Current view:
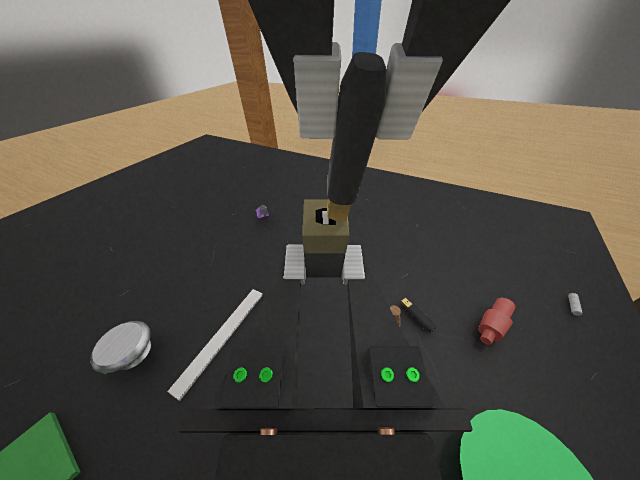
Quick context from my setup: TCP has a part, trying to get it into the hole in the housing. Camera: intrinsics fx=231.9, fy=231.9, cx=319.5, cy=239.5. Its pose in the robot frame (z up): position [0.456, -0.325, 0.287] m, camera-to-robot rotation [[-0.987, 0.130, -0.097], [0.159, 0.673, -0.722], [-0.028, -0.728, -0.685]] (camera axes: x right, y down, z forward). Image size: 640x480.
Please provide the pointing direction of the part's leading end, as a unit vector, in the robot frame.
[0.07, -0.25, -0.97]

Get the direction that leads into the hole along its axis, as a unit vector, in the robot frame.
[0.00, -0.24, -0.97]

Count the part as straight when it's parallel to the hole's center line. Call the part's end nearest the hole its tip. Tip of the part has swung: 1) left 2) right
1

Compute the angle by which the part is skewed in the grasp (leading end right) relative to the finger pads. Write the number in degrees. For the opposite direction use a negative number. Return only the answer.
-4.0

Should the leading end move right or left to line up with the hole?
Left

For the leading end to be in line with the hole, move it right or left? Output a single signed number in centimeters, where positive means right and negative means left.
-0.41

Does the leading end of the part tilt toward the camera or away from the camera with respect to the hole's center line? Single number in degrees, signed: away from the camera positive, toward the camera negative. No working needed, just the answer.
-0.5

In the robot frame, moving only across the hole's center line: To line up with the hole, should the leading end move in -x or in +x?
+x

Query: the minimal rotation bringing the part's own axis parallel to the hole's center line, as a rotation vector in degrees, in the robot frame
[1, 4, -1]
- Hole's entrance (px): (325, 216)
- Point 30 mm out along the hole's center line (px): (328, 149)
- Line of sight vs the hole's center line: 38.9°
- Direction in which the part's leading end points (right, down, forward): [-0.08, 0.54, 0.83]
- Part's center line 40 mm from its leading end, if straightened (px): (347, 107)
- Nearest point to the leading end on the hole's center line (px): (325, 213)
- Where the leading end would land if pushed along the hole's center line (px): (336, 215)
